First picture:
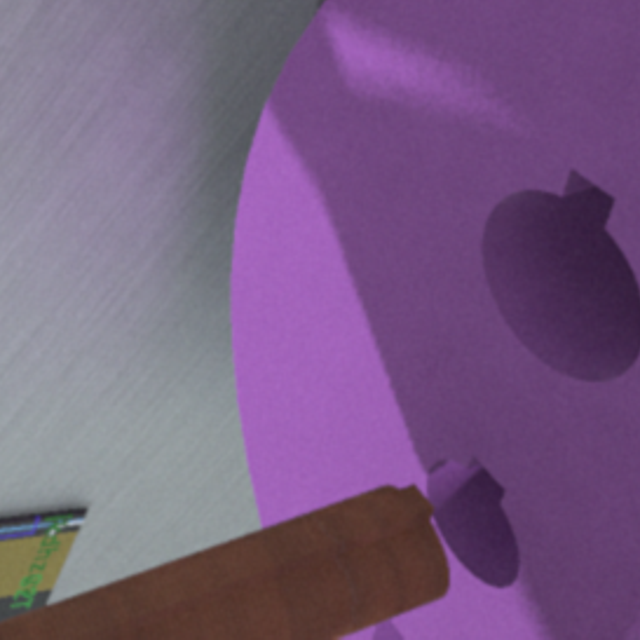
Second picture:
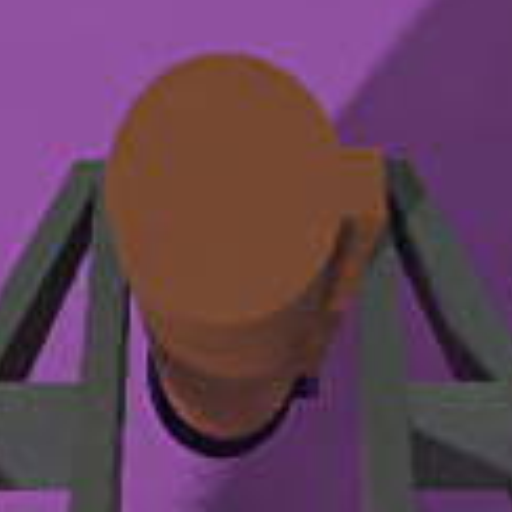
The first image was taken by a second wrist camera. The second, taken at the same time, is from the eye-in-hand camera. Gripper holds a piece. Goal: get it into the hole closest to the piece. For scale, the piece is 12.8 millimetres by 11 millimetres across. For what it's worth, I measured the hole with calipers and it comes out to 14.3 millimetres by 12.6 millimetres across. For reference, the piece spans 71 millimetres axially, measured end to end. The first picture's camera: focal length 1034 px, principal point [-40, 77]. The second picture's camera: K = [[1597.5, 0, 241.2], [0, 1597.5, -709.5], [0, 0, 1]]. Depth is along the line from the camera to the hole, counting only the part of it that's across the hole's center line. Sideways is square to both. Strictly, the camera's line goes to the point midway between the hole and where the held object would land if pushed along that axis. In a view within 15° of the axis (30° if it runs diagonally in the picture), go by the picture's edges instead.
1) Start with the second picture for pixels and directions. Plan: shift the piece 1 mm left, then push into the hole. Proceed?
Yes. It's already straight, so go ahead.
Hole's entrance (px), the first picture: [470, 522]
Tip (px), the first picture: [409, 541]
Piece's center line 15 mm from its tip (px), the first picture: [280, 589]
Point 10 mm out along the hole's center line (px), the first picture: [388, 554]
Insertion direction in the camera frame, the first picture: [0.94, -0.21, 0.25]
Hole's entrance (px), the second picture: [221, 366]
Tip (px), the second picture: [227, 354]
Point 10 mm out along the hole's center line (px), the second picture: [220, 353]
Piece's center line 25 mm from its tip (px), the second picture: [226, 312]
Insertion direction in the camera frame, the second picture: [0.00, 0.63, 0.78]
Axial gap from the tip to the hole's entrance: 7 mm
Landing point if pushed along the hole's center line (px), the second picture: [227, 363]
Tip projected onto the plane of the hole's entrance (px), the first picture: [470, 517]
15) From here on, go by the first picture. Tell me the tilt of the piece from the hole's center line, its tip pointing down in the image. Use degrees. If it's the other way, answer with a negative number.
0.4
